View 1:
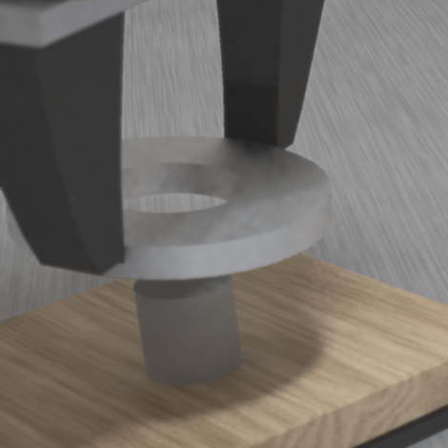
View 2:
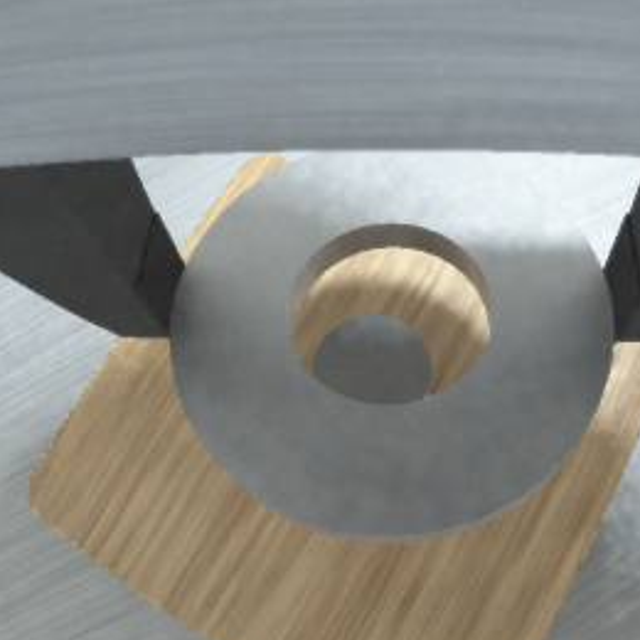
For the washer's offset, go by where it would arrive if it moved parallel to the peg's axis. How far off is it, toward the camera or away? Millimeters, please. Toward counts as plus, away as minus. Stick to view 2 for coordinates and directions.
-0.9 mm
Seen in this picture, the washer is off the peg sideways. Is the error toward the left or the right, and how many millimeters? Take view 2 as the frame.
Toward the right, 3.8 mm
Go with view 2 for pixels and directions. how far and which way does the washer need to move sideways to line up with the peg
3.8 mm left
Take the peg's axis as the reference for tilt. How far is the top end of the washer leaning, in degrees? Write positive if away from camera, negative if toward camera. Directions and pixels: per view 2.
+6°
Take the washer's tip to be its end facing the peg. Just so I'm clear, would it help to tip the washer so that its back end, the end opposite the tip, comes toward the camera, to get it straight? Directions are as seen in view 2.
Yes
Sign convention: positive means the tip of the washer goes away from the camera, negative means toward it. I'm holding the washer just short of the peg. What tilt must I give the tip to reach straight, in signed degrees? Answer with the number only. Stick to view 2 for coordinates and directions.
6
